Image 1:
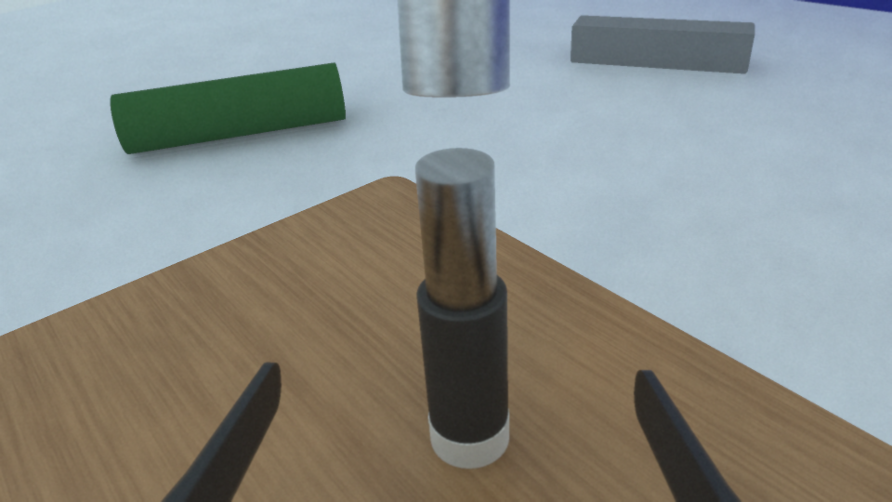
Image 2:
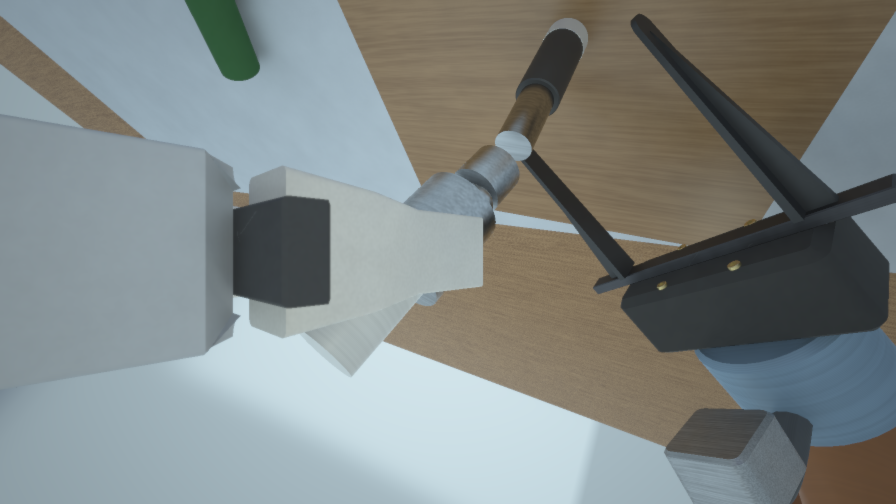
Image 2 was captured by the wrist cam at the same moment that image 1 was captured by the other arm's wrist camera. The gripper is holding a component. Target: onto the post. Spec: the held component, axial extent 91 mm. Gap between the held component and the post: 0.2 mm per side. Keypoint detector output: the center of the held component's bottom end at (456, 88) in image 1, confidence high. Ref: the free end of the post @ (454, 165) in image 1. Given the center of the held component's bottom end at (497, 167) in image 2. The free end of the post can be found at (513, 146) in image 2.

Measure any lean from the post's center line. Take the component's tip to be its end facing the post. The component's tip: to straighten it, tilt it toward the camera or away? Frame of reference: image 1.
Away, by 12°.
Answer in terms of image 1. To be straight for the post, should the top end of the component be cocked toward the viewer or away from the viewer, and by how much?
Toward the viewer, 12°
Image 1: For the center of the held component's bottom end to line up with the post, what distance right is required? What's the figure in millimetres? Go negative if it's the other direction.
-1.1
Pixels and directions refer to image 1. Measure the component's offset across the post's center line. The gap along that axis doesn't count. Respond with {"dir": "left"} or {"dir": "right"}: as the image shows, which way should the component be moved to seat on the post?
{"dir": "left"}
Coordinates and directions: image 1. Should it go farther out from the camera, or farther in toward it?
Farther in toward the camera, 2.1 mm.
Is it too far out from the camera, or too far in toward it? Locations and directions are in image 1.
Too far out from the camera, 2.1 mm.
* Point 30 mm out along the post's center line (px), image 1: (445, 8)
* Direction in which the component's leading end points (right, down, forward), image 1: [0.04, 0.93, 0.37]
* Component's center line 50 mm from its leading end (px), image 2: (417, 252)
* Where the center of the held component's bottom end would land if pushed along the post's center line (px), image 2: (510, 142)
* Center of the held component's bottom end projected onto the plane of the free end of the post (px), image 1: (460, 160)
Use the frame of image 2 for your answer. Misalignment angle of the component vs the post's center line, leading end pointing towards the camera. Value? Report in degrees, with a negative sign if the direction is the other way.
-4
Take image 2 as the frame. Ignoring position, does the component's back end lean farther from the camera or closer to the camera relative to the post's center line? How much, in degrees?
Closer, 4°
